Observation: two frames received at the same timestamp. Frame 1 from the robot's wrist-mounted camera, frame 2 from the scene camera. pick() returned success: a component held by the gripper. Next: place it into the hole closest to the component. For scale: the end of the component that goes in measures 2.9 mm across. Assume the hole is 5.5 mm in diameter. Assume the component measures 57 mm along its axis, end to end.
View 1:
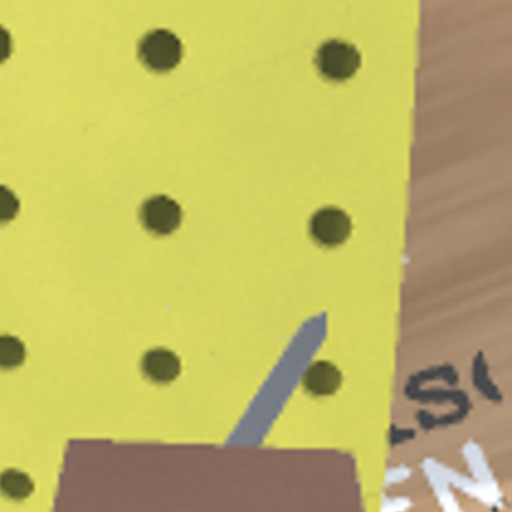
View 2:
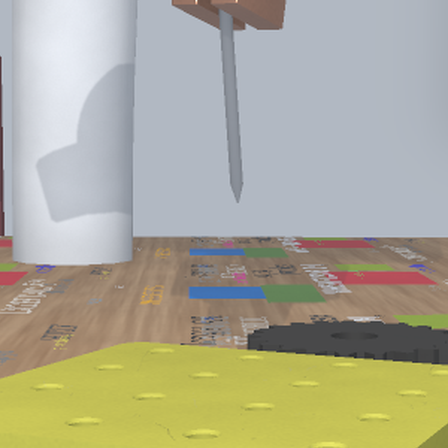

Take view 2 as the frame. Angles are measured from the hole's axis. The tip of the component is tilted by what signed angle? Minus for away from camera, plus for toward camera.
-10°
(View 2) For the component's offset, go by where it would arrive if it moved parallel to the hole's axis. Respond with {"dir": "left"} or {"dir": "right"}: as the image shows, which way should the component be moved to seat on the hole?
{"dir": "right"}
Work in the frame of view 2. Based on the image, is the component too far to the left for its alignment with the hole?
Yes
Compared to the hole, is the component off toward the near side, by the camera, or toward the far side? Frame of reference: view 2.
Toward the far side, 3.1 mm.
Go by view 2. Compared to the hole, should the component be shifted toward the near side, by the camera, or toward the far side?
Toward the near side, 3.1 mm.
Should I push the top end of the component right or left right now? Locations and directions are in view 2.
Right
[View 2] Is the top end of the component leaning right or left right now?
Left
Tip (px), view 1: (324, 314)
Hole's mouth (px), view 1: (331, 228)
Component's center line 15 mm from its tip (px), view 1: (284, 377)
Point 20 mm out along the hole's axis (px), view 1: (319, 289)
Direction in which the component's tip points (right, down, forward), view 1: [0.34, -0.39, 0.86]
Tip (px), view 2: (237, 202)
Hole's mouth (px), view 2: (250, 358)
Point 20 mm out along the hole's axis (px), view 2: (250, 270)
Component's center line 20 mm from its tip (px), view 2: (232, 115)
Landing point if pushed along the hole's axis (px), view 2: (237, 355)
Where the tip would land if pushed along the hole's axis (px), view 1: (344, 200)
